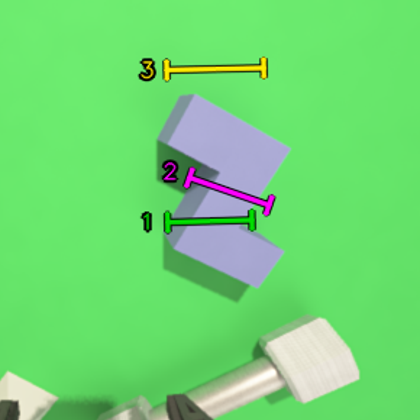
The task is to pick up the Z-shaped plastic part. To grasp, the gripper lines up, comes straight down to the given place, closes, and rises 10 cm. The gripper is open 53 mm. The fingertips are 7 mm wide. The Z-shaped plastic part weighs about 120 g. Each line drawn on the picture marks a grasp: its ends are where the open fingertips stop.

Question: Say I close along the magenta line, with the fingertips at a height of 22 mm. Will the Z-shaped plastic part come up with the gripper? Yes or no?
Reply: Yes
